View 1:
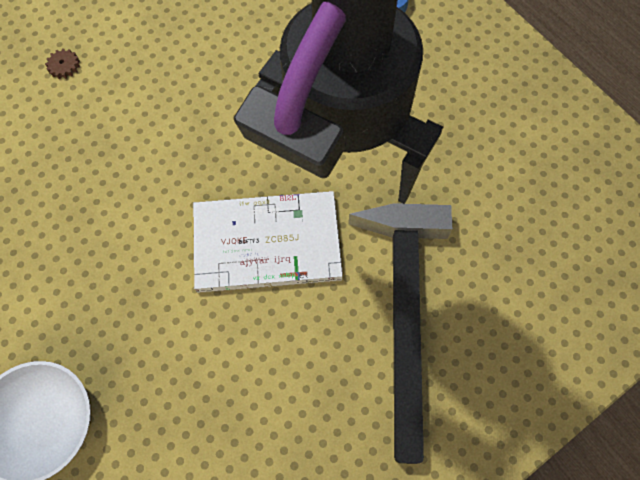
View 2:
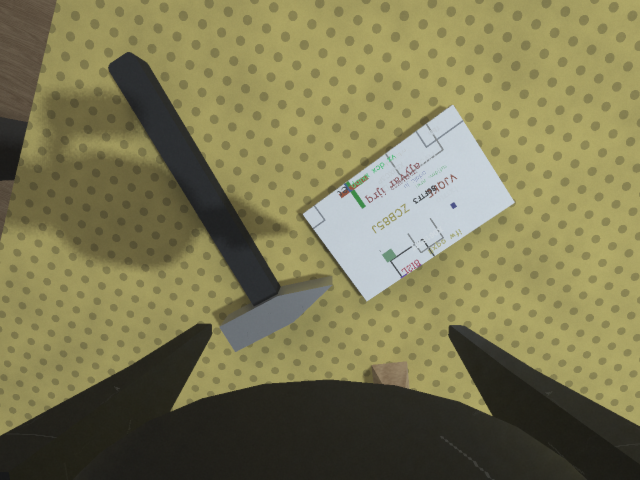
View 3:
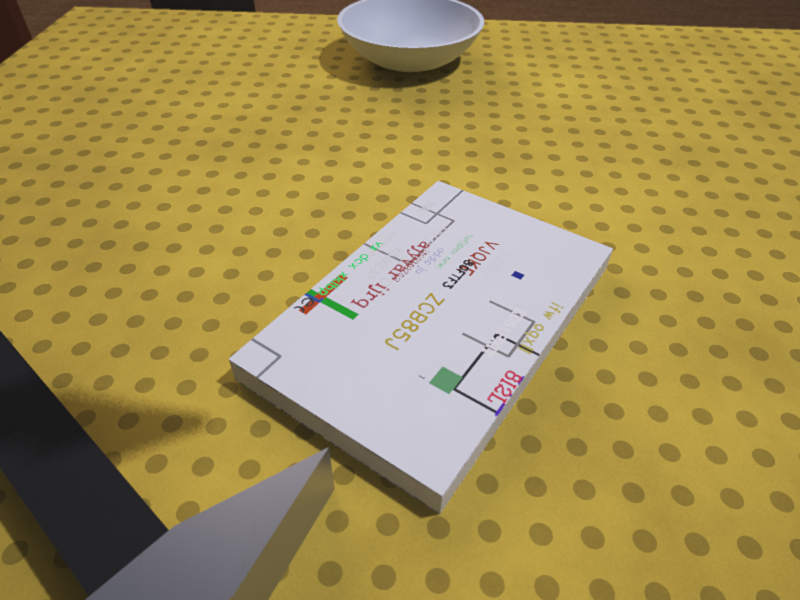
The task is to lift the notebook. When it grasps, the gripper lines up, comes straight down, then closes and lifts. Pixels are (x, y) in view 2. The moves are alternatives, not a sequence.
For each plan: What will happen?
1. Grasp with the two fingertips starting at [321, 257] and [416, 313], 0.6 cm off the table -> It slips out as the fingers close.
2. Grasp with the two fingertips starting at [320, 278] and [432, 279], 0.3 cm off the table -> A finger hits the hammer on the way in.
